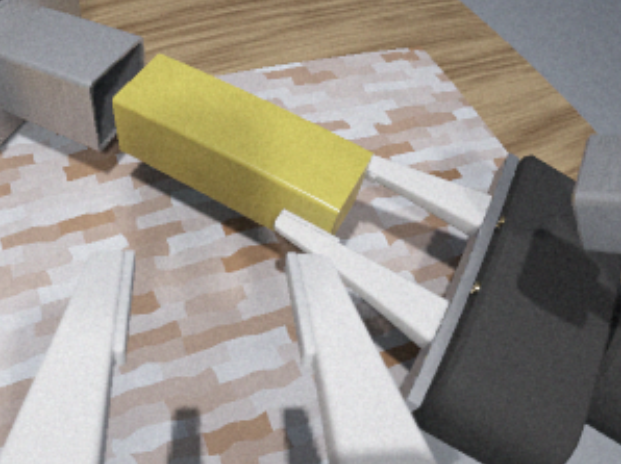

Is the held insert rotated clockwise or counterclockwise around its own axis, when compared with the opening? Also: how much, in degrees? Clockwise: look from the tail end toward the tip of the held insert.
counterclockwise, 4°
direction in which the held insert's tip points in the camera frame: [-0.84, -0.48, 0.23]
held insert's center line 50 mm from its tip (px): (234, 148)
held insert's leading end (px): (139, 102)
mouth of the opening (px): (121, 94)
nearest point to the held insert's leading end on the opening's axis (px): (140, 102)
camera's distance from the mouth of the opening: 27.5 cm
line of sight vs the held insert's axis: 63°
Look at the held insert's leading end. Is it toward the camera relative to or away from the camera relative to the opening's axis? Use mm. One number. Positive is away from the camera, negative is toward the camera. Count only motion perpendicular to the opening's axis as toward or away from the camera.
-0.2
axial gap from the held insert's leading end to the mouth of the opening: 10.7 mm
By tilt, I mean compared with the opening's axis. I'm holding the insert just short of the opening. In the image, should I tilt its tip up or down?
Down
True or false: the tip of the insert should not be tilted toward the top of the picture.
True
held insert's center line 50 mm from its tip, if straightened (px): (238, 141)
